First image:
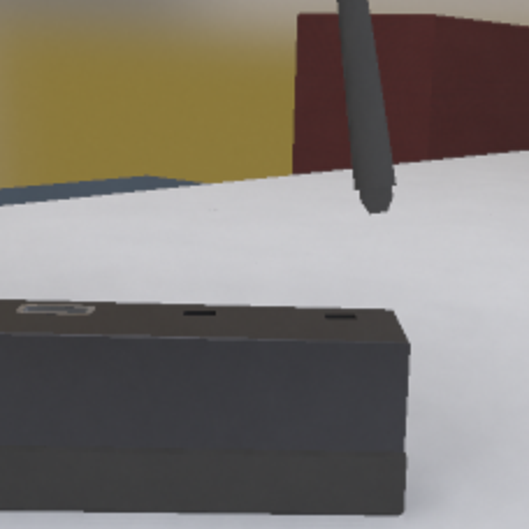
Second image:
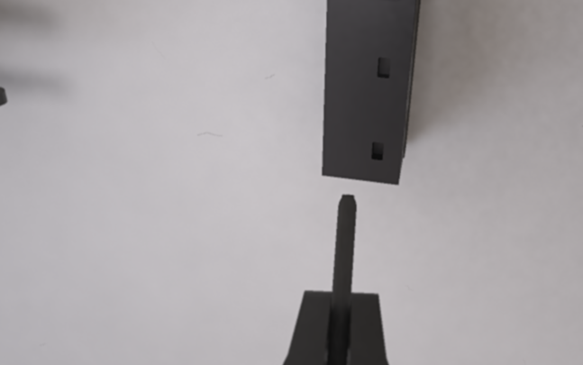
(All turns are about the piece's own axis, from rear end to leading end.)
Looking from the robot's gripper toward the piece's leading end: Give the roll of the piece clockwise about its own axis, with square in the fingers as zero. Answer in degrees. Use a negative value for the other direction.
0
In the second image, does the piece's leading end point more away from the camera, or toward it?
Away
